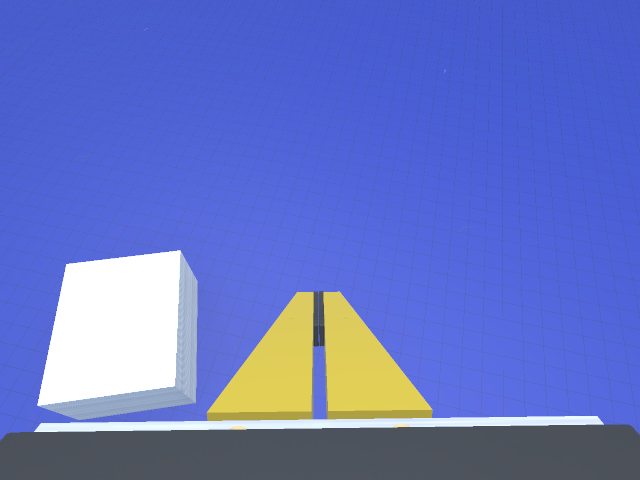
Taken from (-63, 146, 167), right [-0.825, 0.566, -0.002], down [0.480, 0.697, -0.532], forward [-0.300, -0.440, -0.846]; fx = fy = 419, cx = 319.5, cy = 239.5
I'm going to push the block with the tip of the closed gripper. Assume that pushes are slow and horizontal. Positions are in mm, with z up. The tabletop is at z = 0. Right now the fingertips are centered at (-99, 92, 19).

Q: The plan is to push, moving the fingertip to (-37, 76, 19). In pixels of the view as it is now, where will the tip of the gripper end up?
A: (148, 360)

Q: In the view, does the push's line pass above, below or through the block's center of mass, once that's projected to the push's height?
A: Below it

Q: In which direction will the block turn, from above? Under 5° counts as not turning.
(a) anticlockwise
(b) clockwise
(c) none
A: b

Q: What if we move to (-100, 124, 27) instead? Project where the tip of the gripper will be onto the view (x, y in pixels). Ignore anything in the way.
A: (375, 364)

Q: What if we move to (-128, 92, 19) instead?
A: (377, 263)

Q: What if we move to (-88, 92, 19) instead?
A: (294, 316)

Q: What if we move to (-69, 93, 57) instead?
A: (234, 305)

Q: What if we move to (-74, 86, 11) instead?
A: (255, 331)
